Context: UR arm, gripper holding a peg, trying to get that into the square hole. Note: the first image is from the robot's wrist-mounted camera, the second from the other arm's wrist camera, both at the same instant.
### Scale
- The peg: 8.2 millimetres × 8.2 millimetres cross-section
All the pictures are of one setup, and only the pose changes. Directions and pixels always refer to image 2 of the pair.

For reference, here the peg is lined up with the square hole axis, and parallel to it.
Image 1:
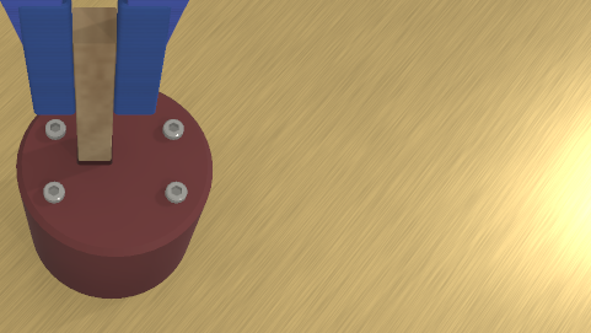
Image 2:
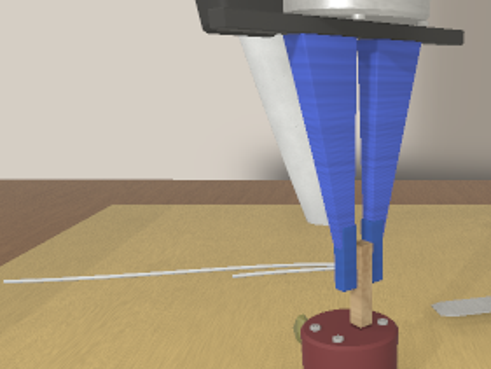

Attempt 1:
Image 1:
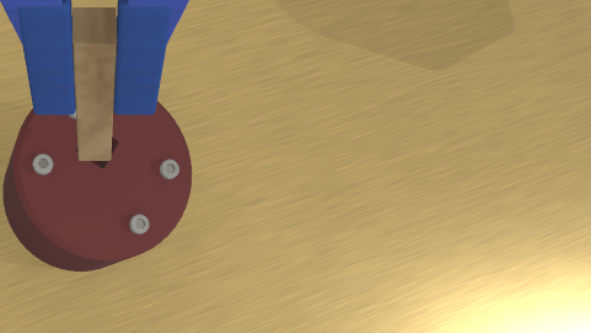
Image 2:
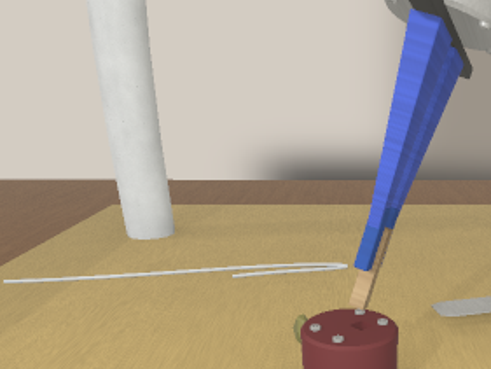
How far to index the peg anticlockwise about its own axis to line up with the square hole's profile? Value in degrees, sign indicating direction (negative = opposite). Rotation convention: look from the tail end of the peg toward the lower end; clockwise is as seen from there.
-28

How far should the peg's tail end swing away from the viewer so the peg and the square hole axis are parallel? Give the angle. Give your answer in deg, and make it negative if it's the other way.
-8

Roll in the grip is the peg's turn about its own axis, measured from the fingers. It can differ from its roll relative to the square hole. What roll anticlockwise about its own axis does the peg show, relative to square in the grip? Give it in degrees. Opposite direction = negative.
1

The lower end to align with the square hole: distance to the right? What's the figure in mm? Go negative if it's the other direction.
2

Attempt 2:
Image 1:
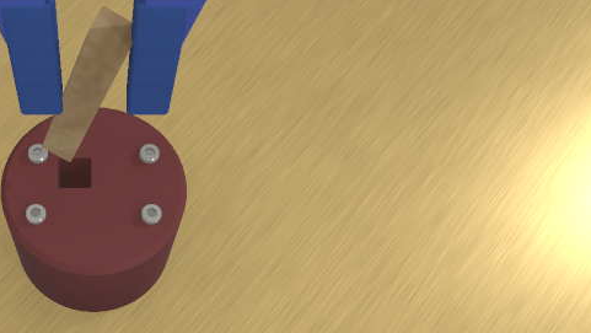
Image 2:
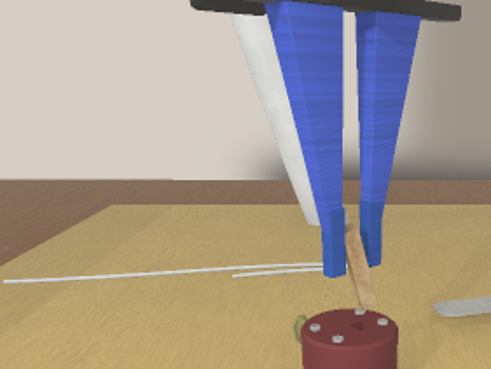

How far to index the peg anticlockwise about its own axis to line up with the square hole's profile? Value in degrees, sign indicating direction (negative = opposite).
23

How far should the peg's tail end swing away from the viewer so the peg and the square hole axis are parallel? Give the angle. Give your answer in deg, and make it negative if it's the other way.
10

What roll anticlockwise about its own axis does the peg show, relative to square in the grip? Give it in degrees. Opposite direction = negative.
-23

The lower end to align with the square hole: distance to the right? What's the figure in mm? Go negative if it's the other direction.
-4

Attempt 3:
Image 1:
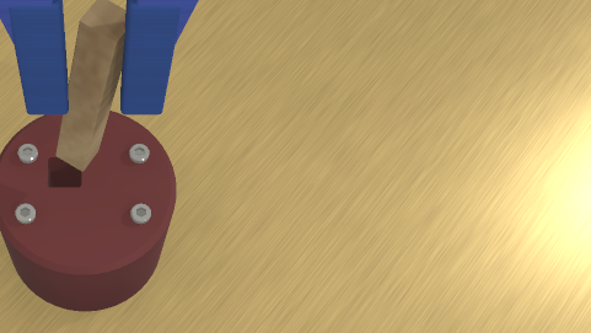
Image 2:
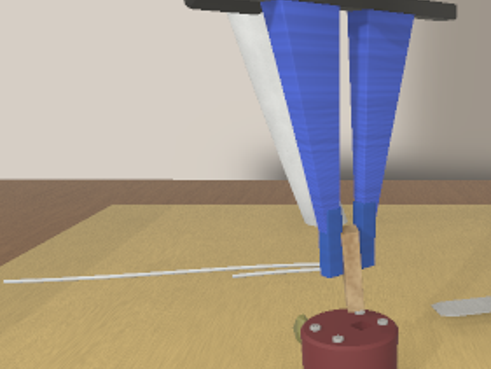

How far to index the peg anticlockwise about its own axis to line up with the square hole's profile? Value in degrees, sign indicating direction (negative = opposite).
31

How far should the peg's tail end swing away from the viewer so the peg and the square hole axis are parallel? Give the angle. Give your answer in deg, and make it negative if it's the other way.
10

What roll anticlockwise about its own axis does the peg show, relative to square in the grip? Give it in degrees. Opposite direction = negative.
-30

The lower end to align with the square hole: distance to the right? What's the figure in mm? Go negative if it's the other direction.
3
